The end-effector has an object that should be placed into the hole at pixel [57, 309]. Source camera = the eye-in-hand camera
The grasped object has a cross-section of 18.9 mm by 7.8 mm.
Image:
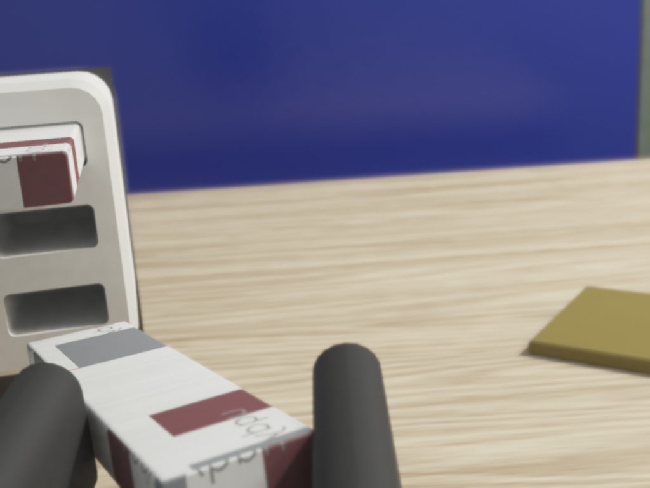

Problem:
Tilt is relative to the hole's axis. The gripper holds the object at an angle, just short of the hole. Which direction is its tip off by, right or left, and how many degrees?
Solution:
Left, 14 degrees
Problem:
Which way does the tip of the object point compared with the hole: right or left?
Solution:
Left
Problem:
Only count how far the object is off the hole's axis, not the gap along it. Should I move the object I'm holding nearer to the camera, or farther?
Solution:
I should move it nearer.
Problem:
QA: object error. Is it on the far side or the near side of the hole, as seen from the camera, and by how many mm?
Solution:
Far side, 2 mm
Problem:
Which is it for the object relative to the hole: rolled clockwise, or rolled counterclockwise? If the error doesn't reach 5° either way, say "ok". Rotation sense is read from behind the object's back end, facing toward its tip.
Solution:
ok
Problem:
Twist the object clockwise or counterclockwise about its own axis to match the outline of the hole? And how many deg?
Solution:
clockwise, 1°
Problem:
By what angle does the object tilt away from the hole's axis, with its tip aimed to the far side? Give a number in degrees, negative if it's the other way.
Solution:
11
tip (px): x=80, y=351
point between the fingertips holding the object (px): x=204, y=417
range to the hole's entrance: 17.8 cm
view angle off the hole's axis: 18°
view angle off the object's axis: 18°
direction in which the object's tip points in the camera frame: [-0.49, -0.08, 0.87]
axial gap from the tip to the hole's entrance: 18 mm
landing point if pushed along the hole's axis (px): x=84, y=320
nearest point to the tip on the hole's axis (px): x=50, y=340
